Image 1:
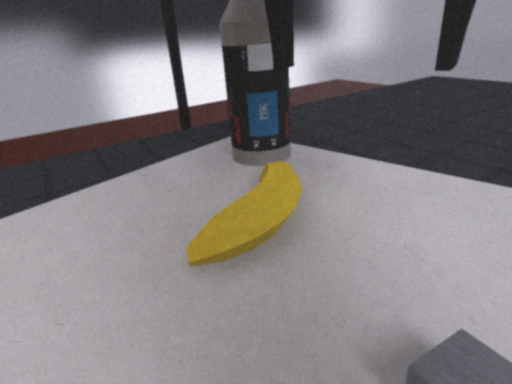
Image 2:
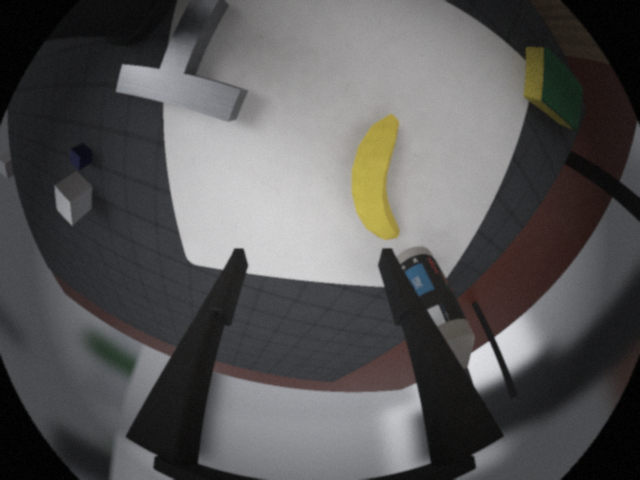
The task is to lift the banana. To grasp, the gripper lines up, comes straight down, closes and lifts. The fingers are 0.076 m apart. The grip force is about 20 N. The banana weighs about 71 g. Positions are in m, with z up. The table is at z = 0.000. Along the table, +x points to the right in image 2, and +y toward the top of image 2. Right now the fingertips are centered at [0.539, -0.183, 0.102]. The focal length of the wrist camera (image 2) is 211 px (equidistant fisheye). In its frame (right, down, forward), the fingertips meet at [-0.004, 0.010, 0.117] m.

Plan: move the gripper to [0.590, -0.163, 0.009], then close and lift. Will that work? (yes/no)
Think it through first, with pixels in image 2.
Open fingertips: [327, 168] and [408, 173]
Their height above the table: 0.009 m
Way in: clear.
The fingers overlap it by 0.019 m from their tips.
Width at the pads: 0.033 m
Once gripped, the pads press on it head-on.
Weight: about 71 g
Center of mass: [376, 188], 0.019 m horizontally from the middle of where it's gripped
The pads can hold that.
Answer: yes

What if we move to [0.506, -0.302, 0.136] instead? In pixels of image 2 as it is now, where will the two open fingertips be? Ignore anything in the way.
[241, 375] and [322, 380]

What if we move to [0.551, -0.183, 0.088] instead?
[270, 242] and [392, 242]

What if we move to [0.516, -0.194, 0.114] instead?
[210, 284] and [340, 287]

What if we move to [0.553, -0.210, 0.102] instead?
[276, 287] and [391, 285]

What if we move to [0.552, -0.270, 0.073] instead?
[288, 305] and [368, 303]

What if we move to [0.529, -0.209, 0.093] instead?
[245, 276] and [355, 276]

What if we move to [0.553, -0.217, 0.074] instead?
[282, 266] and [380, 266]
